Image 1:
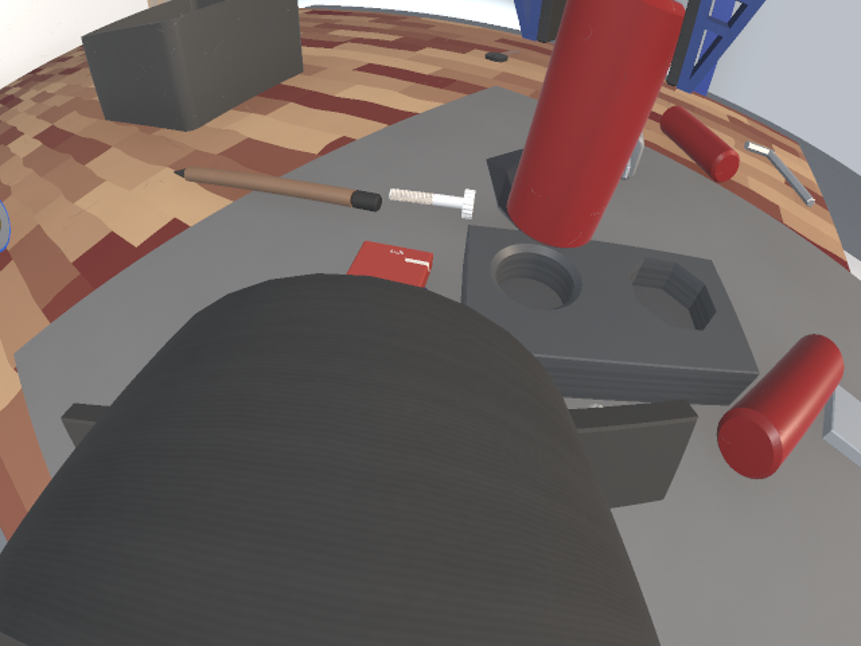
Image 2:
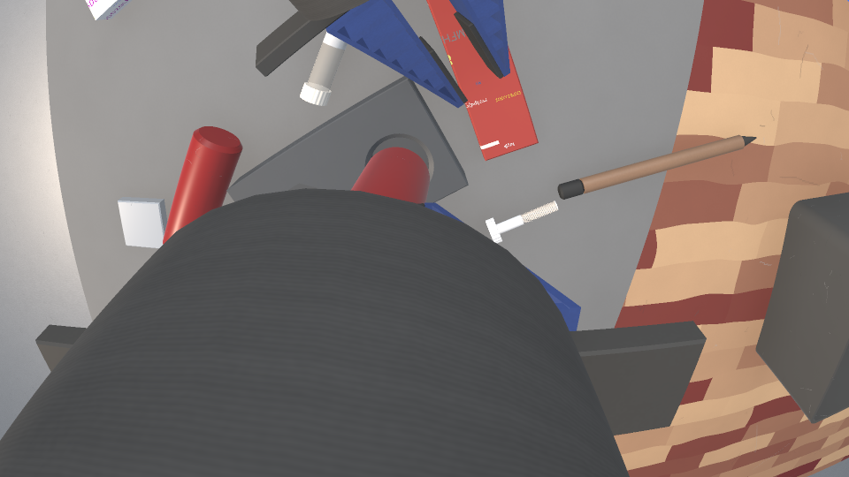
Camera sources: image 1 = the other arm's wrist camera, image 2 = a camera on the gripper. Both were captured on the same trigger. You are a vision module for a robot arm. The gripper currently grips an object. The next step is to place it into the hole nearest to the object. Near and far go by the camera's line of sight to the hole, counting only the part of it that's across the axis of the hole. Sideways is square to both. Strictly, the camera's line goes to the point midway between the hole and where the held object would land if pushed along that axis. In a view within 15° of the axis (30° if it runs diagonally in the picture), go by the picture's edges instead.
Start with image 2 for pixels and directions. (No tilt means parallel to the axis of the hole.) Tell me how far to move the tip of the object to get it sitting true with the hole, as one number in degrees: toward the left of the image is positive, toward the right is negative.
5°
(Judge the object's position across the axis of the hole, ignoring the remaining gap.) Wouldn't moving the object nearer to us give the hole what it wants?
No
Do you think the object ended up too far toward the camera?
Yes
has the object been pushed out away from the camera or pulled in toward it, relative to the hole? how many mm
pulled in toward the camera, 3 mm
